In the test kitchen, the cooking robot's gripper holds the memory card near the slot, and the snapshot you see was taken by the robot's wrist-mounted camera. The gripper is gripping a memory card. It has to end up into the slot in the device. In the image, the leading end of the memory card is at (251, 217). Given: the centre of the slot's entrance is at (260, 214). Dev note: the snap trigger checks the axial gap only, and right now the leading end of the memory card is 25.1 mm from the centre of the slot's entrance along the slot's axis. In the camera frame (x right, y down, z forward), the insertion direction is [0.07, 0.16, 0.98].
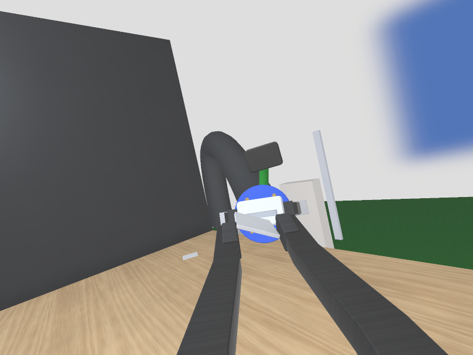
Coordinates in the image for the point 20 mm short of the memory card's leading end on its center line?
(255, 225)
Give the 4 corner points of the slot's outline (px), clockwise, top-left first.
(243, 214), (276, 209), (277, 215), (244, 220)
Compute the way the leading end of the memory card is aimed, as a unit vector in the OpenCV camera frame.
[-0.06, -0.07, 1.00]
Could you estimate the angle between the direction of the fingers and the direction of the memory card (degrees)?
15
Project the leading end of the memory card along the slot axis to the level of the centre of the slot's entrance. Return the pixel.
(252, 217)
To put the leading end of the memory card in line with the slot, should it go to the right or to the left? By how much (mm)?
6.2 mm right
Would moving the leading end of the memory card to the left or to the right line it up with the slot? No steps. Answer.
Right
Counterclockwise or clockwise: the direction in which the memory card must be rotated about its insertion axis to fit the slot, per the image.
counterclockwise
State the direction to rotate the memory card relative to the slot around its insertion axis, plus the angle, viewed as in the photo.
counterclockwise, 23°
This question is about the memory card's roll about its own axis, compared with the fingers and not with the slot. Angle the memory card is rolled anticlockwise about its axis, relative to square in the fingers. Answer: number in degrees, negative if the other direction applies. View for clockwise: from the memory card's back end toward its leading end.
-23
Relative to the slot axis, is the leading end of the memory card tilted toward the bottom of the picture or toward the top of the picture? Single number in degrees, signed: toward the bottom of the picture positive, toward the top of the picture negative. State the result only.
-13
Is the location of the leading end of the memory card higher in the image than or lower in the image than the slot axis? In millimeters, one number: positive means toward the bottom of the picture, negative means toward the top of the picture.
1.8
